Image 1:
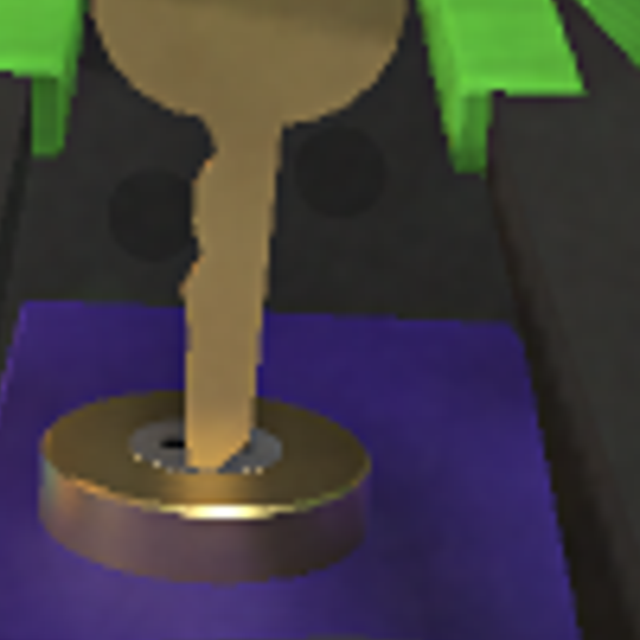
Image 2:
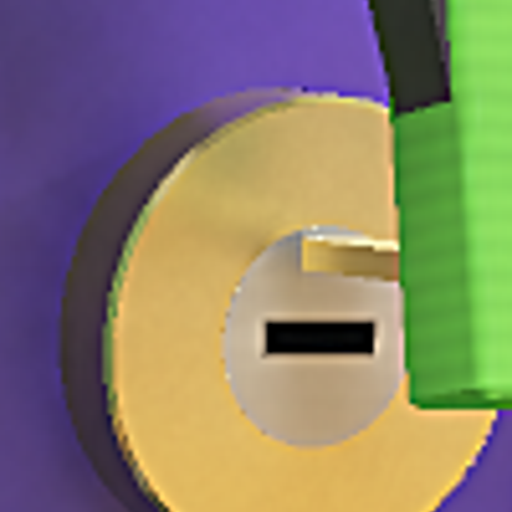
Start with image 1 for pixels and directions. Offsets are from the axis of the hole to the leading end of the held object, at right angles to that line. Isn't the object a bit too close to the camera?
Yes
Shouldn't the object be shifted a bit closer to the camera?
No
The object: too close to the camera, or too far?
Too close
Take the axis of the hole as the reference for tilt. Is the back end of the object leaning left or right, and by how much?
Right, 3°
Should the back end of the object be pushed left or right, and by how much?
Left, 3°
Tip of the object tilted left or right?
Left
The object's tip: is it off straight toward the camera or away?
Away, by 3°.
